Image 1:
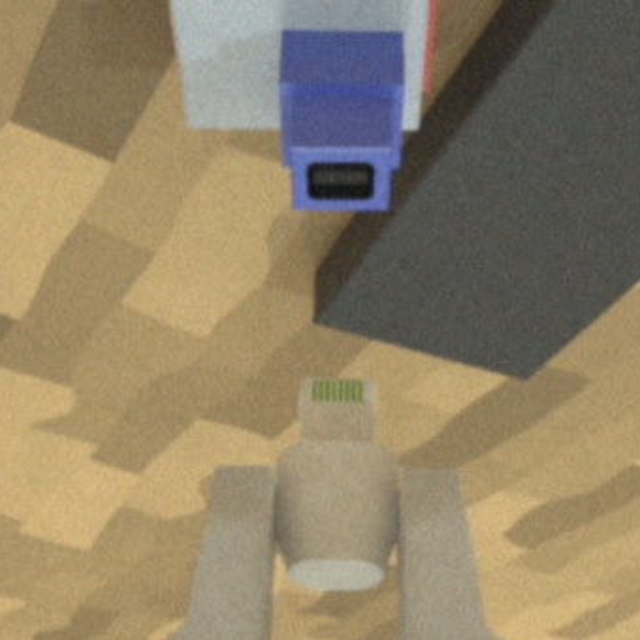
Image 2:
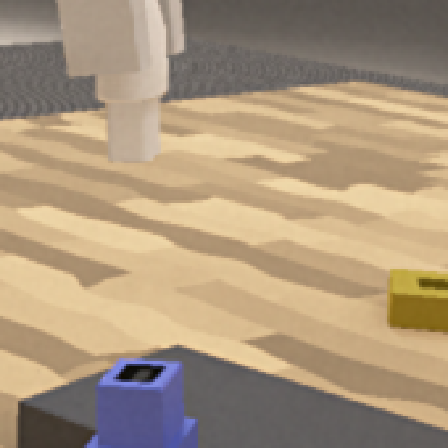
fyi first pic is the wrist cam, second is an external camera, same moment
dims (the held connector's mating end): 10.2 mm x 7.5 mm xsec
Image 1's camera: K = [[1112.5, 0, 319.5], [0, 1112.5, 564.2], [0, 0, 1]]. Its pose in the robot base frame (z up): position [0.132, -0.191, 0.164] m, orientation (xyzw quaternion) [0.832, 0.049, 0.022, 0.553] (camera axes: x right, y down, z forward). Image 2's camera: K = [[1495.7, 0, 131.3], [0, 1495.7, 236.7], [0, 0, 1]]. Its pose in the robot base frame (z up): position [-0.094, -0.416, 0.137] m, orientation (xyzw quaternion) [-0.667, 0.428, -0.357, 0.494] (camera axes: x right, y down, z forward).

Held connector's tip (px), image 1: (337, 394)
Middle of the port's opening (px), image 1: (340, 181)
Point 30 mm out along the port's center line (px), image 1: (338, 336)
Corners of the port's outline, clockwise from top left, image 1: (305, 161), (375, 162), (373, 200), (306, 200)
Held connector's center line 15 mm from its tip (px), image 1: (336, 487)
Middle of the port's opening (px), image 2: (140, 373)
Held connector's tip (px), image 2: (134, 157)
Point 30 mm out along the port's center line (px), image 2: (135, 213)
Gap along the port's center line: 40 mm
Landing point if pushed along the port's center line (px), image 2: (140, 373)
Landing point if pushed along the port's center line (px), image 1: (340, 181)
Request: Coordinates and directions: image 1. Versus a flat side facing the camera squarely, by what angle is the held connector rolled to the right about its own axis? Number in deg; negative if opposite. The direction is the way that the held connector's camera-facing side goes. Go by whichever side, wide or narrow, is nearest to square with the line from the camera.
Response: 0
